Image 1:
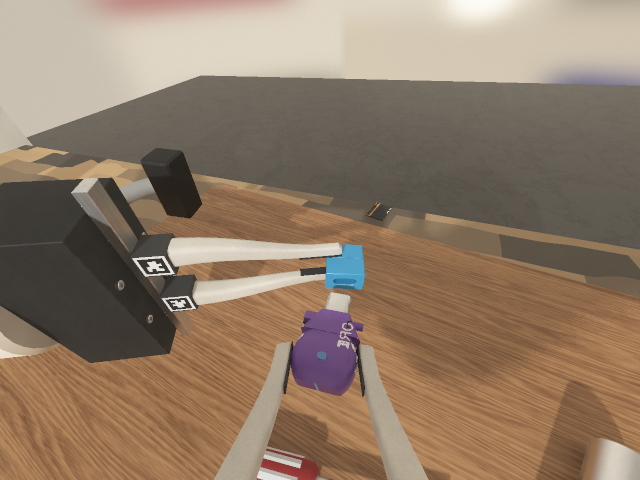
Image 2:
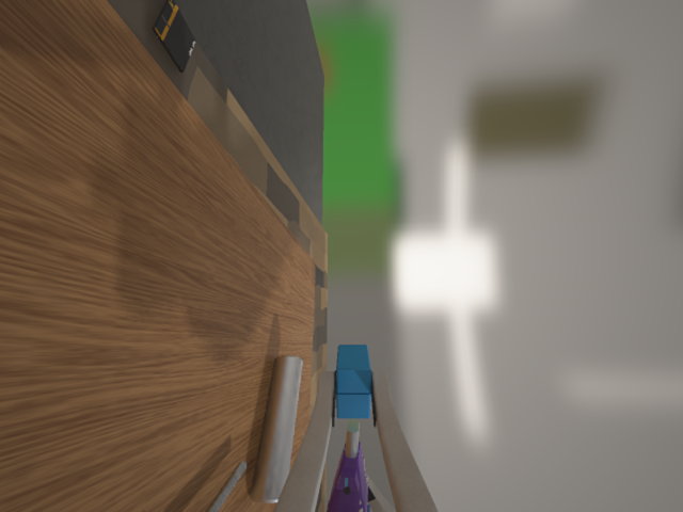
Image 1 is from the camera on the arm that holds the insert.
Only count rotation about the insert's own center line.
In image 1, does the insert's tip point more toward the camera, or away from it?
away
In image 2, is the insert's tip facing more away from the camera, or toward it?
toward
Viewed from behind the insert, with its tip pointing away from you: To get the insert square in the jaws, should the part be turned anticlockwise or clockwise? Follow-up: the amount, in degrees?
7 degrees clockwise
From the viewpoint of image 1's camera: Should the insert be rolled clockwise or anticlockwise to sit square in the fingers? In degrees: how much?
7 degrees clockwise
